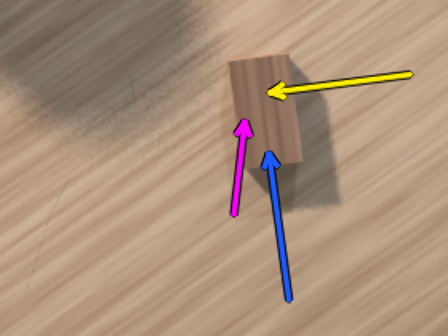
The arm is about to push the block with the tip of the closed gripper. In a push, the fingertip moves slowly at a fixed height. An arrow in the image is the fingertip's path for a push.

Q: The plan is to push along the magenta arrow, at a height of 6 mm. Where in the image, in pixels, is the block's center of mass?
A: (264, 109)

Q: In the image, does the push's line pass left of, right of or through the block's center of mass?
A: Left of it

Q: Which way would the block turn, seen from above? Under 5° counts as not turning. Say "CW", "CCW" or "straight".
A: CW
